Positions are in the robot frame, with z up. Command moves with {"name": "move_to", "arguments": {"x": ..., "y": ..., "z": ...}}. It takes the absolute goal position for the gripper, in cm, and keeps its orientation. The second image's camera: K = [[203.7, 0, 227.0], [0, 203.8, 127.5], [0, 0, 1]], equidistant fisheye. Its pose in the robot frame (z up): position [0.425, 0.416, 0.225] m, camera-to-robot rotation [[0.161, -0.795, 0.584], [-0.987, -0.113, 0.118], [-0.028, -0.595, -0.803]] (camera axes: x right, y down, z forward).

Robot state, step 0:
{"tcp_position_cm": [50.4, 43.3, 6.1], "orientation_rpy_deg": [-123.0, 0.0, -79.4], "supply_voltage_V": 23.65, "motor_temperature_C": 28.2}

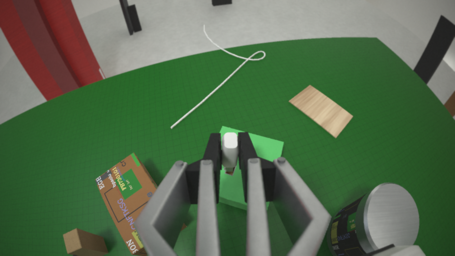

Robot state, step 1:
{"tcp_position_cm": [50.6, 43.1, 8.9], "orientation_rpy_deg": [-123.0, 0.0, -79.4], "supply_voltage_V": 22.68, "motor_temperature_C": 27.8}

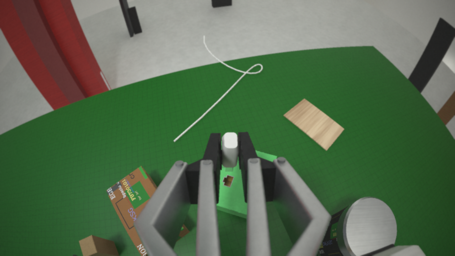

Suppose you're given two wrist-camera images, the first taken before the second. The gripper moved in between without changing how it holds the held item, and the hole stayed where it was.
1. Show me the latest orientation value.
[-123.0, 0.0, -79.4]

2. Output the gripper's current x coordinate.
50.6 cm

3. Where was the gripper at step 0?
[50.4, 43.3, 6.1]
